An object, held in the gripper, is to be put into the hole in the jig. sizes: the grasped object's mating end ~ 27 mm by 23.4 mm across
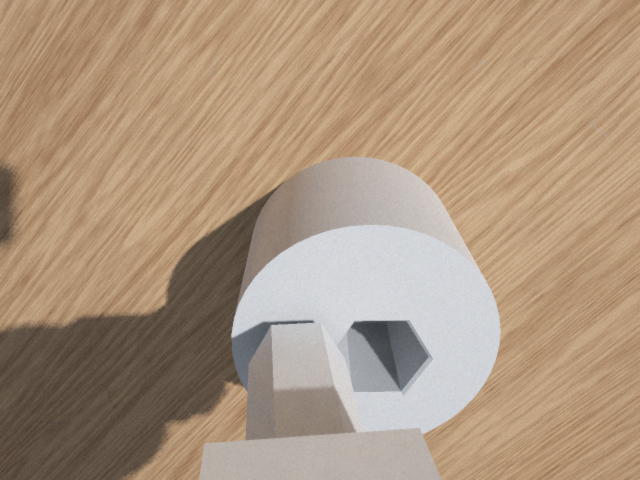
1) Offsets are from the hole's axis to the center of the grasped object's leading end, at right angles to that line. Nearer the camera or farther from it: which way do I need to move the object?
Farther from it.
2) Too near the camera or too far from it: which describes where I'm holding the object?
Too near the camera.
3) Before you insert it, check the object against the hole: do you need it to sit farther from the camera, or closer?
Farther
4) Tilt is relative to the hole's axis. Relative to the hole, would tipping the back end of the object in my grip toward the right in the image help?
No
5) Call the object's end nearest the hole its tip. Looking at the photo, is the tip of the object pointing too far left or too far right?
It's pointing too far left.
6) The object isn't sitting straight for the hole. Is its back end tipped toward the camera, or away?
Toward
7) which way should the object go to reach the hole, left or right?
right
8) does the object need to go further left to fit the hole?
no
